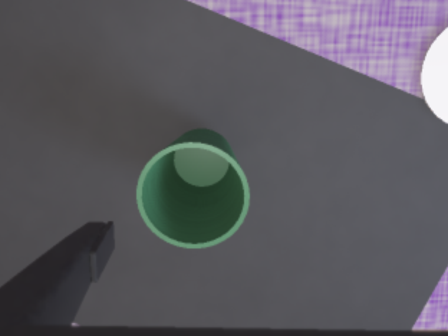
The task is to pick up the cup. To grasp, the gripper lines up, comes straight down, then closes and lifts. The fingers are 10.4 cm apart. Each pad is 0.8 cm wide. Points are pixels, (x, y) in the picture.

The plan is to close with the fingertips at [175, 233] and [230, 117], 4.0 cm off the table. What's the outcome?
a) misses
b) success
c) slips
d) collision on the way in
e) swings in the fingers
b
